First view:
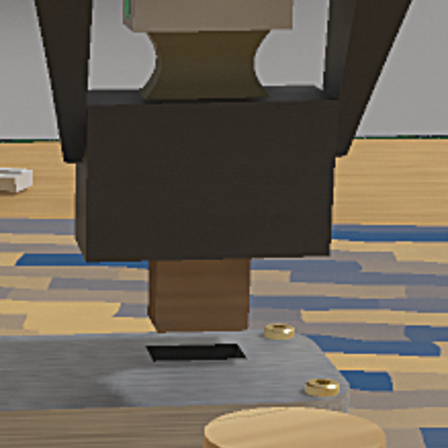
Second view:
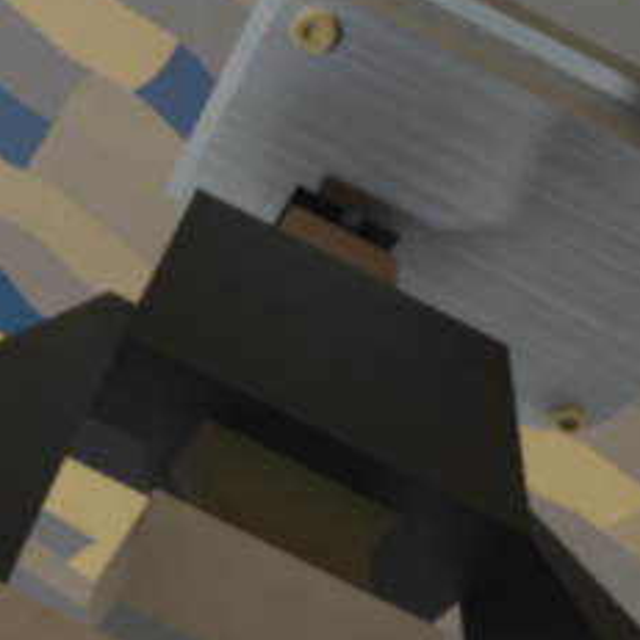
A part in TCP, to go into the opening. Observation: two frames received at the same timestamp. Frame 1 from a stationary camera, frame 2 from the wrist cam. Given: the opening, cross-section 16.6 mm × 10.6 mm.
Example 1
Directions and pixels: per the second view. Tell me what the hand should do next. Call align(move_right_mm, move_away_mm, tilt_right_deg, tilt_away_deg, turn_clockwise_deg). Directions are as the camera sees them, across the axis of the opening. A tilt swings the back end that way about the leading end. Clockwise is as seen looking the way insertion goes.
align(0.1, 0.0, 0, 0, 0)
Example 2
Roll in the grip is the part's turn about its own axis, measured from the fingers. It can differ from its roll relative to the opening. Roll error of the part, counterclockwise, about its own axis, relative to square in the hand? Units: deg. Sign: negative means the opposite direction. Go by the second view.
0
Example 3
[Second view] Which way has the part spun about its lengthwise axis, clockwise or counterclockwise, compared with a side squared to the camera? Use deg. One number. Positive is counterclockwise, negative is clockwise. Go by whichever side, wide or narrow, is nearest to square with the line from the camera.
-19
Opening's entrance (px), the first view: (195, 352)
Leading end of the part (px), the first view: (197, 325)
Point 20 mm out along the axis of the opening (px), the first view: (198, 240)
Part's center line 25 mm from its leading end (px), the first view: (201, 182)
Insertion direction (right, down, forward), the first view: [0.01, 0.93, 0.38]
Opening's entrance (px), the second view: (332, 236)
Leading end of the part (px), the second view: (328, 255)
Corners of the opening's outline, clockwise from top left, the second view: (297, 183), (401, 236), (365, 286), (265, 236)
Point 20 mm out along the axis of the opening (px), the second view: (315, 327)
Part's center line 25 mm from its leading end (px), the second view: (304, 384)
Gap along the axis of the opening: 5.0 mm
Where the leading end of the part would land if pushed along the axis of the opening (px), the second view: (331, 236)
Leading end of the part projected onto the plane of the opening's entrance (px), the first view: (196, 352)
